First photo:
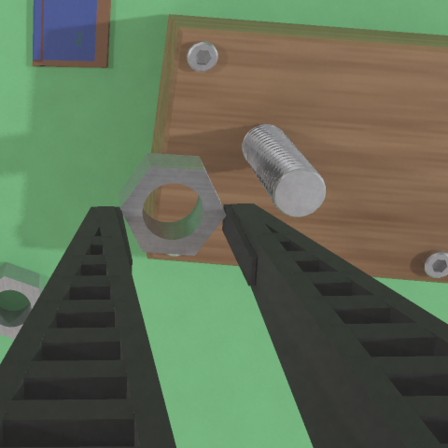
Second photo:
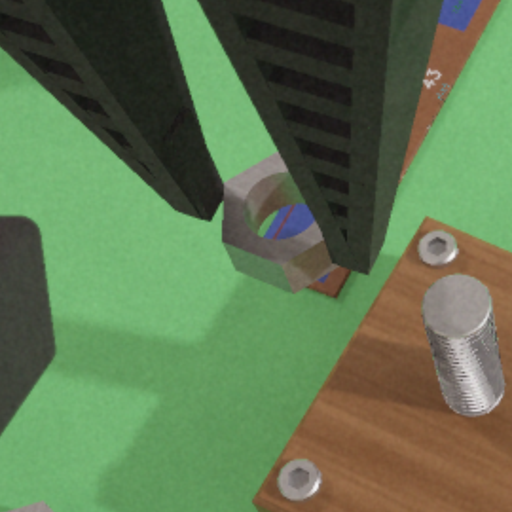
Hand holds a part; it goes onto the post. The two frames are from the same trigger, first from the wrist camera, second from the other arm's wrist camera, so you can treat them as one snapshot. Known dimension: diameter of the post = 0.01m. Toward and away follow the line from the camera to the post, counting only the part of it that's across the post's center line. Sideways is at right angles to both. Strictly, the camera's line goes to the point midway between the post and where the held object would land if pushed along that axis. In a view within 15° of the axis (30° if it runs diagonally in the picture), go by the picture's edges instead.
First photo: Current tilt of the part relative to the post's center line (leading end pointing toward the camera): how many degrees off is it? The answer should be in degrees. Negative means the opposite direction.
-2.0
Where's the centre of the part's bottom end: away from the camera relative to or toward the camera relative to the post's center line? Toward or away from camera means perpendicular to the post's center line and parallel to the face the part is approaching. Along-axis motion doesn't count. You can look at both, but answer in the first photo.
Toward
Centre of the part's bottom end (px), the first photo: (168, 195)
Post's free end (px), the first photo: (299, 193)
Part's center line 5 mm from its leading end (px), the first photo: (171, 204)
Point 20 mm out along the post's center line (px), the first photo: (331, 237)
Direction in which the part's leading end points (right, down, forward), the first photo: [0.08, -0.33, 0.94]
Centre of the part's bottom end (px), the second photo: (294, 236)
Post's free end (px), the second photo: (456, 304)
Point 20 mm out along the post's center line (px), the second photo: (441, 236)
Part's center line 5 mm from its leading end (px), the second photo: (287, 218)
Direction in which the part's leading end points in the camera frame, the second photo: [0.04, 0.55, 0.84]
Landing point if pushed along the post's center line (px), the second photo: (298, 245)
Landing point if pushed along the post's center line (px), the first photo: (167, 190)
